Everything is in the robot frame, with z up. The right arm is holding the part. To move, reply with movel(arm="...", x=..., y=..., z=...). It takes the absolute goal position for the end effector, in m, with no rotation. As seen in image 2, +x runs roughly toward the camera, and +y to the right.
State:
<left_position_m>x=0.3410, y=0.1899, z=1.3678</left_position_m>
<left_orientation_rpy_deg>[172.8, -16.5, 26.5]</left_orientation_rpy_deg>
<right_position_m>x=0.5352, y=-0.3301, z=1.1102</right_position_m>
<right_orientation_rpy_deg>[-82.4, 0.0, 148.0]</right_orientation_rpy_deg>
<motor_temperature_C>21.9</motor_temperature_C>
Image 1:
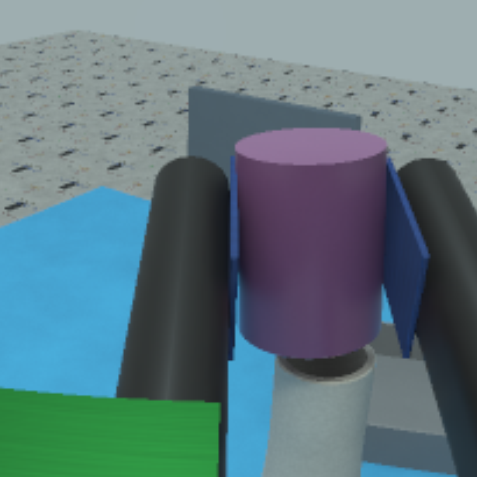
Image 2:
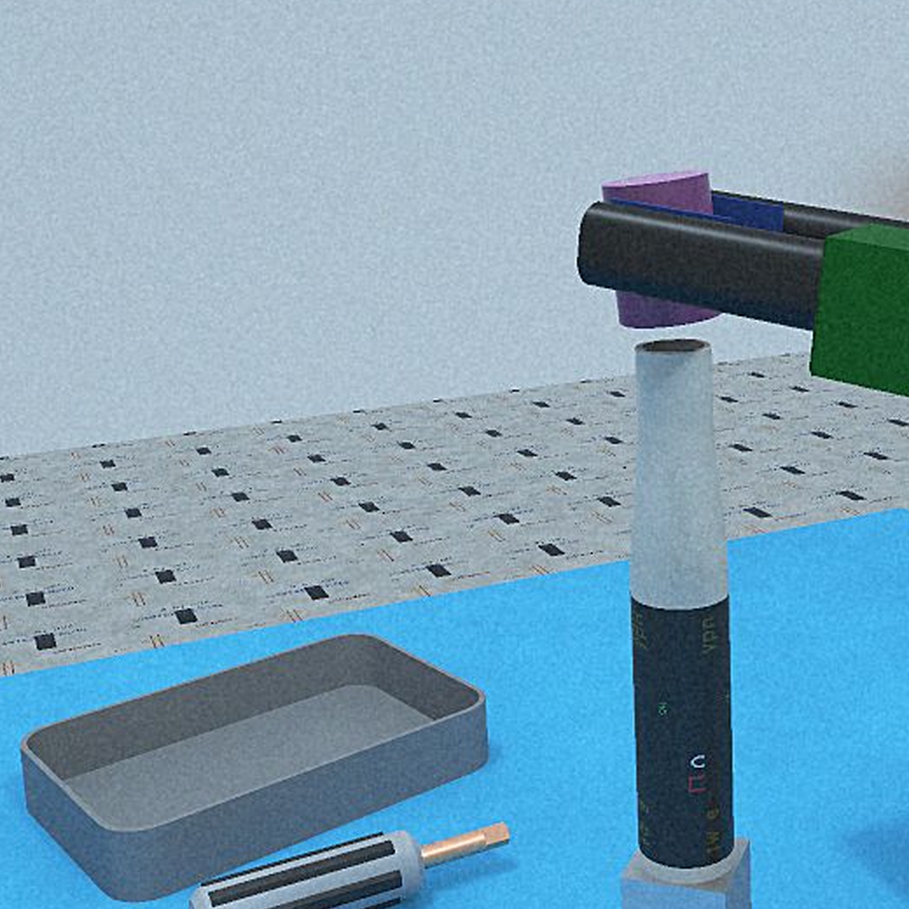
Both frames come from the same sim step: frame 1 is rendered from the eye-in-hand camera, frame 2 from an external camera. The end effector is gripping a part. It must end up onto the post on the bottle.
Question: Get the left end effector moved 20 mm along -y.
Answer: movel(arm="left", x=0.3410, y=0.1699, z=1.3678)

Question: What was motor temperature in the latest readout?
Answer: 21.9 C
